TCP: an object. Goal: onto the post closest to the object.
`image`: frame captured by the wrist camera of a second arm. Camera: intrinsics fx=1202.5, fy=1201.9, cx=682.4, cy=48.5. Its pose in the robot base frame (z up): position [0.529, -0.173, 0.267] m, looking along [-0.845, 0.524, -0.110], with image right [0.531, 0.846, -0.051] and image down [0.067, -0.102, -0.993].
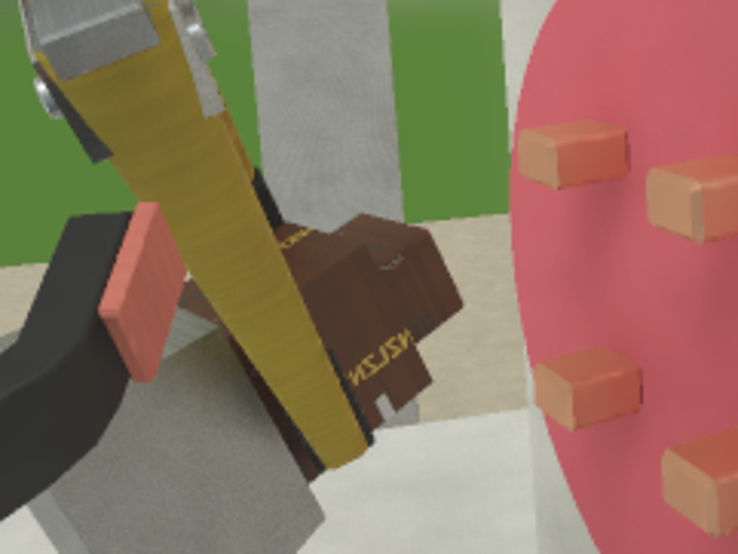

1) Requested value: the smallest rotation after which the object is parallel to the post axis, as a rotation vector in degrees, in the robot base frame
[-21, 0, -11]
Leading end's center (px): (411, 258)
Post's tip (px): (668, 206)
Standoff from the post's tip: 63 mm
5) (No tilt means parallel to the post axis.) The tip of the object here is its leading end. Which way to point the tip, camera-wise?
Toward the camera.
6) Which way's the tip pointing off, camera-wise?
Away from the camera.
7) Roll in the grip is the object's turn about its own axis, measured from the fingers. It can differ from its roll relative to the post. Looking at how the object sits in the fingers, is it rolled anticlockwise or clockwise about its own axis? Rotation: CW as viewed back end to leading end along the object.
Anticlockwise
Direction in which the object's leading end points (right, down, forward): [0.65, -0.46, 0.60]
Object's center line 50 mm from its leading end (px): (198, 411)
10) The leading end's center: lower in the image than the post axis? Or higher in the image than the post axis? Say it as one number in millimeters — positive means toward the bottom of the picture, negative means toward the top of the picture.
0
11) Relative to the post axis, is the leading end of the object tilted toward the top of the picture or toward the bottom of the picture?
Up
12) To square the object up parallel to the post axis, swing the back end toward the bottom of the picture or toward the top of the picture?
Up
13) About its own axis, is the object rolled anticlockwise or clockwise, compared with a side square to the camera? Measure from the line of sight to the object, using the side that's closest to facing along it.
Clockwise
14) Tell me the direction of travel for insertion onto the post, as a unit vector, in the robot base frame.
[0.00, 1.00, 0.00]
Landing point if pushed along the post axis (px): (668, 207)
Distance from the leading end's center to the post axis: 0 mm
